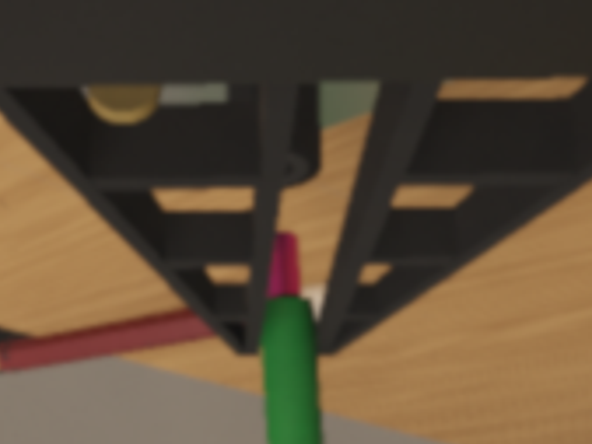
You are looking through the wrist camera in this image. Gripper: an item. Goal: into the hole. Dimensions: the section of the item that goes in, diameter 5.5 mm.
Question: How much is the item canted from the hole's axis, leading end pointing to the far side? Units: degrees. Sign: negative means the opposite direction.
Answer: -8
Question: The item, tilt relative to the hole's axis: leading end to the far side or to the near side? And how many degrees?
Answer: 8° to the near side
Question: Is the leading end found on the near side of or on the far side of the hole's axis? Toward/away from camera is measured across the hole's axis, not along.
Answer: far side
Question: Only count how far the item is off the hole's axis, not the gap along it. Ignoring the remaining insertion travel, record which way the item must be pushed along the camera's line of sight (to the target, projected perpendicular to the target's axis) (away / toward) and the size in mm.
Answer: Toward, 18 mm
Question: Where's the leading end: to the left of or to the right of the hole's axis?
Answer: right
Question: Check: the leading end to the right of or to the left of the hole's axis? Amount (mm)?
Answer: 1 mm right
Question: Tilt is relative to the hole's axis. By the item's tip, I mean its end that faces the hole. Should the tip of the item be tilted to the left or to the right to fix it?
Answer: The tip should be tilted to the right.
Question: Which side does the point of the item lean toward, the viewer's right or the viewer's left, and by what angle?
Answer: The viewer's left, 3°
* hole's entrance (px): (273, 169)
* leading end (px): (280, 233)
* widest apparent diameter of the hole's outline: 41 px
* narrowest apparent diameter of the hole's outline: 19 px
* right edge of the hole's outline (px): (294, 168)
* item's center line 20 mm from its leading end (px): (289, 358)
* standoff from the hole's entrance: 2 mm
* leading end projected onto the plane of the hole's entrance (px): (280, 221)
